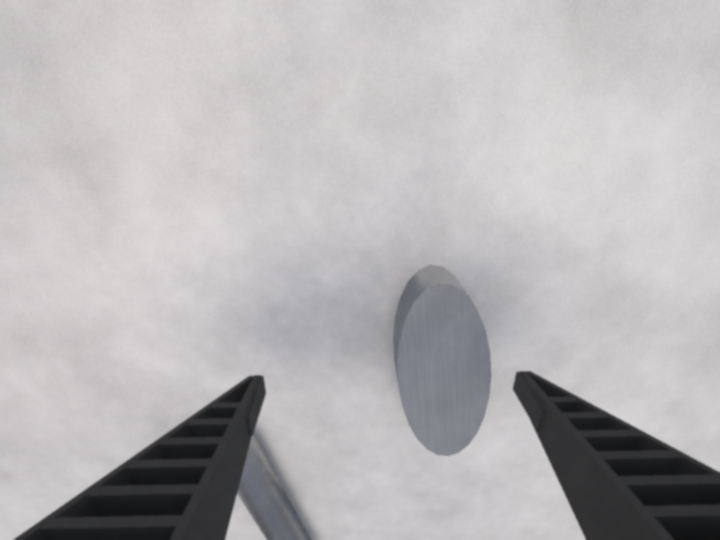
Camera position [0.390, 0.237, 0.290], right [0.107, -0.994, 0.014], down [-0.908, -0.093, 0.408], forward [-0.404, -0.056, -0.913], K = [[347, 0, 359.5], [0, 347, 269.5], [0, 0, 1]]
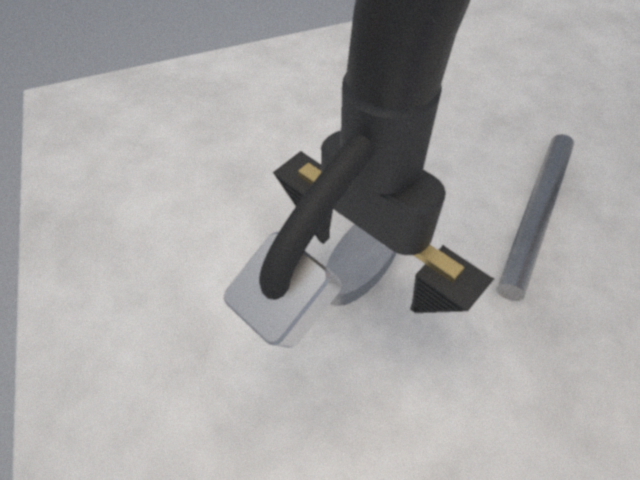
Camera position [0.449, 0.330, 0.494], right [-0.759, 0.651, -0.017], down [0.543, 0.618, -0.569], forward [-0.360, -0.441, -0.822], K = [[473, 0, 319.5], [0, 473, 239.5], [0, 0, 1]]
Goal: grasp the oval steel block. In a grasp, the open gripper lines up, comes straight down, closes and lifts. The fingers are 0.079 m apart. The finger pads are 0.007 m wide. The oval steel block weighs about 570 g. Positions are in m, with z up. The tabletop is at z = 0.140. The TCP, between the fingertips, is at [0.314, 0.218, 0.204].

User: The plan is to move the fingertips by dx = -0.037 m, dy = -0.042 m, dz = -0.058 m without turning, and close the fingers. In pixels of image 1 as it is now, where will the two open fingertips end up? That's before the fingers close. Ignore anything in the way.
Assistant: [373, 365] and [524, 363]

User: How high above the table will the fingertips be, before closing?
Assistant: 0.006 m

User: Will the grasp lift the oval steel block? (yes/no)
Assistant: yes
